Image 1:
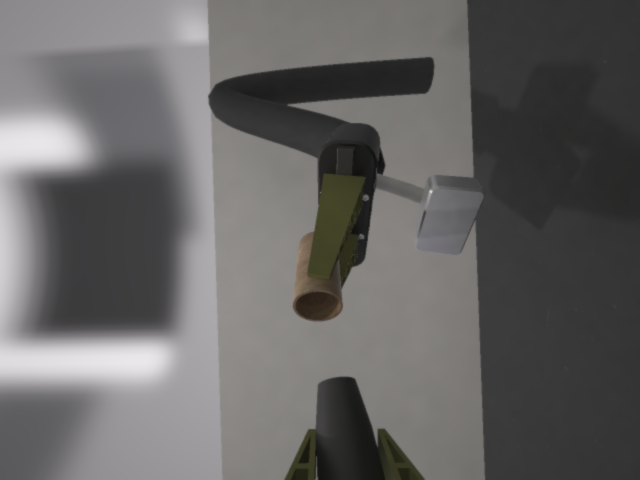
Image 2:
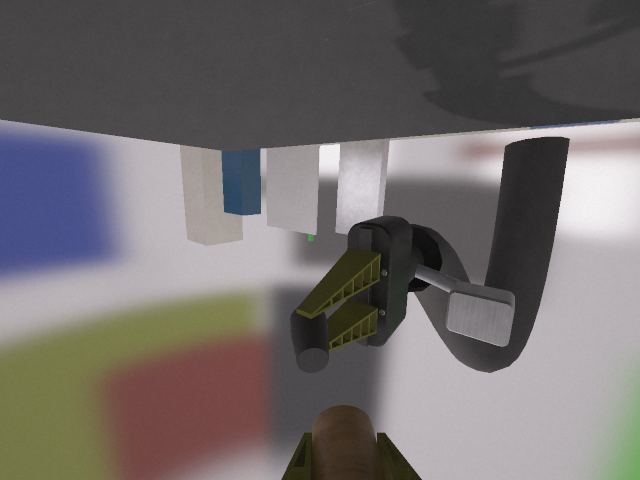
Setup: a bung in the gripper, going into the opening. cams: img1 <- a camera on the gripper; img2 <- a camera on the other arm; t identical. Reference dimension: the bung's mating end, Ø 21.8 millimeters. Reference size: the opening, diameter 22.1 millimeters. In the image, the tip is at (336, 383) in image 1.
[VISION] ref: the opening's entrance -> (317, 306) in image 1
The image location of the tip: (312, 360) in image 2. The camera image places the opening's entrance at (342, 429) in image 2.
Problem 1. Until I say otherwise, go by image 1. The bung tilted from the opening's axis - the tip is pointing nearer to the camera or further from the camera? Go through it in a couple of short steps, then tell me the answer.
Tip at (336, 383)
20 mm back along its center line: (345, 443)
If it were straight, that would be at (339, 442)
The difference has a component of 1.9 px further from the camera
At about 0.82 px/mm, that's 1.9 / 0.82 = 2.3 mm
Its back end leans asin(2.3 / 20) = 7° that way, so its tip points nearer to the camera
Final answer: Nearer
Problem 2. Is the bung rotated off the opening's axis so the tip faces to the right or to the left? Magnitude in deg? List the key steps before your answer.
Tip at (336, 383)
20 mm back along its center line: (345, 443)
If it were straight, that would be at (339, 442)
The difference has a component of 5.9 px to the right
At about 2.74 px/mm, that's 5.9 / 2.74 = 2.2 mm
Its back end leans asin(2.2 / 20) = 6° that way, so its tip points to the left
Final answer: 6° left
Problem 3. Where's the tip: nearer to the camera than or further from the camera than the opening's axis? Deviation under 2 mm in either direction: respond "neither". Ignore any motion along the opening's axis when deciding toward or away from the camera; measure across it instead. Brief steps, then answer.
Image 1: tip at (336, 383), opening at (317, 306)
Image 2: tip at (312, 360), opening at (342, 429)
Let g be the gap along the axis, d the offset away from image 1's camera, and s the offset to the right in image 1
s ≈ 7.7 mm
In image 1 it looks 31.5 mm out along the axis: 0.79 g + 0.61 d - 0.02 s = 31.5
In image 2 it looks -12.1 mm across the axis (right is positive): -0.99 d + 0.11 s = -12.1
Solving: g = 30.0 mm, d = 13.1 mm
Final answer: Further
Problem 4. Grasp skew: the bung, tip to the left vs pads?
Yes
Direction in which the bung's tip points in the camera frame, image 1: [-0.11, -0.69, 0.71]
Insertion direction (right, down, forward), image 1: [0.00, -0.61, 0.79]
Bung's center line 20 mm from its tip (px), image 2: (309, 333)
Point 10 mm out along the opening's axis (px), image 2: (340, 407)
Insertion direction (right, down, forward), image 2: [0.00, 0.23, -0.97]
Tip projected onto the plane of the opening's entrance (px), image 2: (310, 414)
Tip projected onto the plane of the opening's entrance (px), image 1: (333, 322)
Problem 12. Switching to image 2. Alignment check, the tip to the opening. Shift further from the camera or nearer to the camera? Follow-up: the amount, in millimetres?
8.3 mm further
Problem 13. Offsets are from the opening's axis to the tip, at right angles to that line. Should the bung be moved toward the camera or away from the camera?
away from the camera
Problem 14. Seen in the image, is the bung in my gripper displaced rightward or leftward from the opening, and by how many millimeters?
Leftward, 12.6 mm
